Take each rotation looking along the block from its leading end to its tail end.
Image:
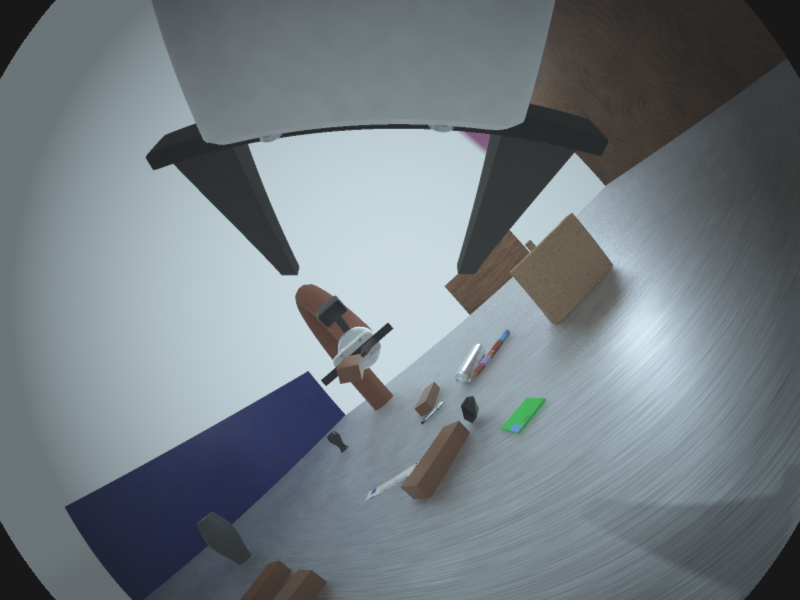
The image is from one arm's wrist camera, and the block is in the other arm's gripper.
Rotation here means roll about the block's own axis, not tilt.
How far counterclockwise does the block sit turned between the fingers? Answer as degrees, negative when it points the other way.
-29
